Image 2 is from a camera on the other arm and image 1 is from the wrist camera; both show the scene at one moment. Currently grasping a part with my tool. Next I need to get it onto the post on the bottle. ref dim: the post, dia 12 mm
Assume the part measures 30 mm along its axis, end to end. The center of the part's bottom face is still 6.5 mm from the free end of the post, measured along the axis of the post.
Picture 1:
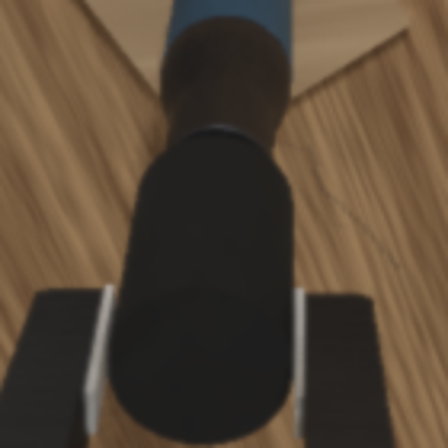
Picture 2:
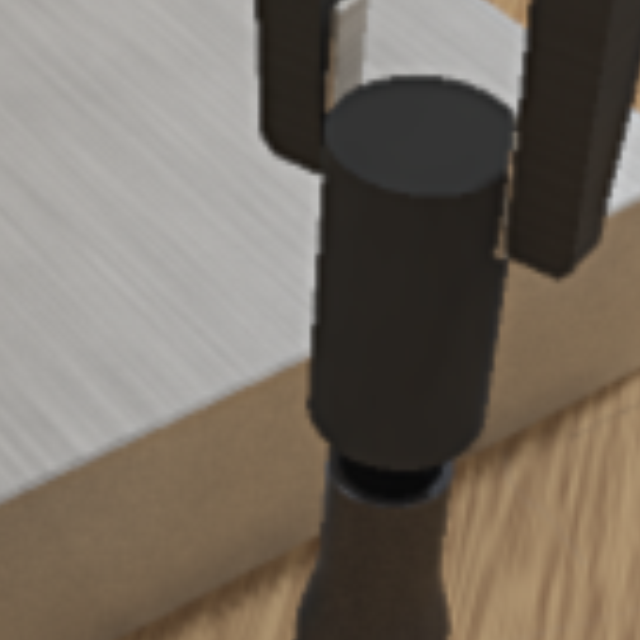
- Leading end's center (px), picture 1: (214, 206)
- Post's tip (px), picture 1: (217, 177)
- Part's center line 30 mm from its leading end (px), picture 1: (200, 366)
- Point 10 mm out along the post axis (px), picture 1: (213, 221)
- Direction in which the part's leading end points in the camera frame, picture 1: [0.06, -0.47, 0.88]
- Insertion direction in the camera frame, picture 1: [0.06, -0.47, 0.88]
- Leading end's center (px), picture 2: (396, 408)
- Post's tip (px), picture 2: (390, 460)
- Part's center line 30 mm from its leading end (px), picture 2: (425, 136)
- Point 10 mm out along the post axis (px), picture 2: (399, 380)
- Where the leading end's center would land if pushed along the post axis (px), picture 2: (390, 460)
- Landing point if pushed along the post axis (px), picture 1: (217, 177)
